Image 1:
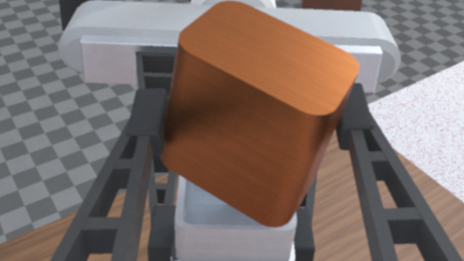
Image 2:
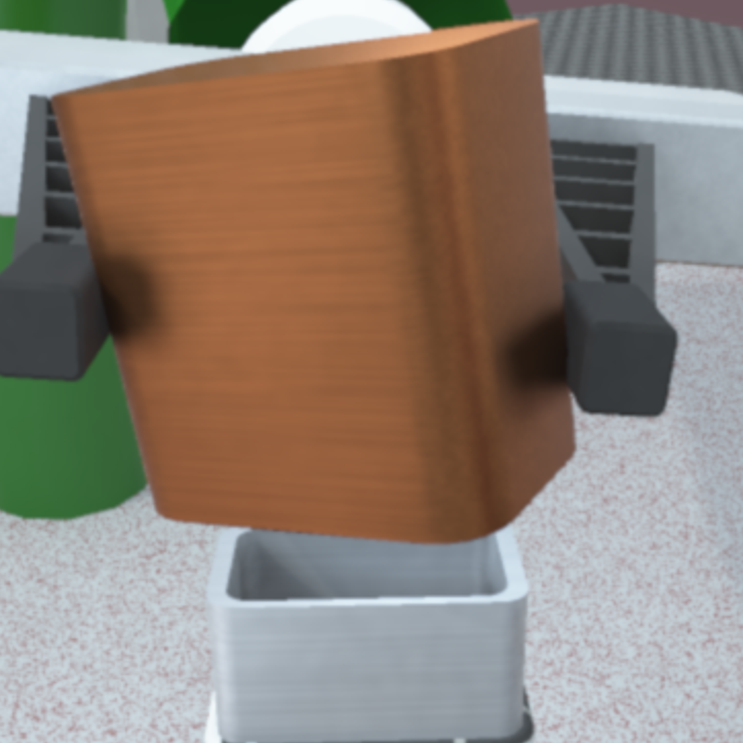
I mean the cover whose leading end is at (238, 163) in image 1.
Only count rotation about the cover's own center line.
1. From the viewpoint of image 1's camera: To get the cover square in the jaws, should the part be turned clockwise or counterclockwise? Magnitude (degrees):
counterclockwise, 29°
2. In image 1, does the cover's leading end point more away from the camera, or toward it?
away
